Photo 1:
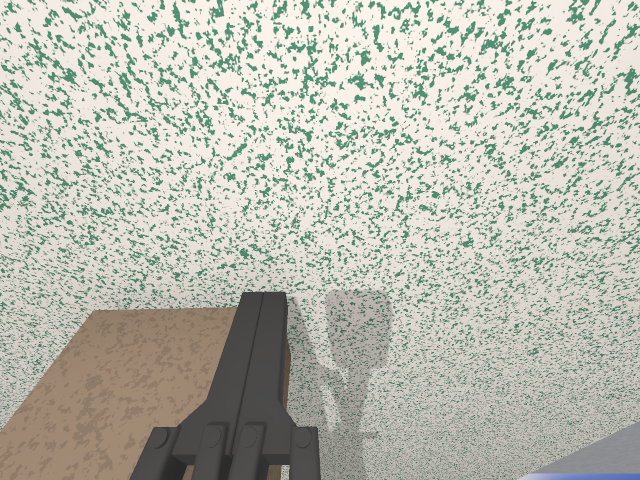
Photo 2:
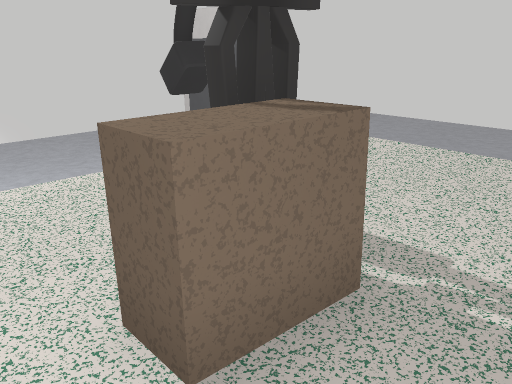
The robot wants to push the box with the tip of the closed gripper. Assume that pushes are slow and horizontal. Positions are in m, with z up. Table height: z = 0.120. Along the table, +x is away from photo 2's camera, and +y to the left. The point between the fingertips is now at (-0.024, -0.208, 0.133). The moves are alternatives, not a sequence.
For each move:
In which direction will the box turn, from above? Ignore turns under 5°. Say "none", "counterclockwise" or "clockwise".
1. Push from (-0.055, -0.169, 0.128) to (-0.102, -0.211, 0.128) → none
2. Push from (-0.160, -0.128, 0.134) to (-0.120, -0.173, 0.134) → none
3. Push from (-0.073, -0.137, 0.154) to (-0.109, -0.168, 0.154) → counterclockwise
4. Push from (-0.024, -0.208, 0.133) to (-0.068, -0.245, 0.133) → clockwise
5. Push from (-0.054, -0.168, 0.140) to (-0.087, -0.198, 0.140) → none
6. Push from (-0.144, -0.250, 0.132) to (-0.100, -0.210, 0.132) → none
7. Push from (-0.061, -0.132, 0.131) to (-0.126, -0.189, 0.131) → counterclockwise
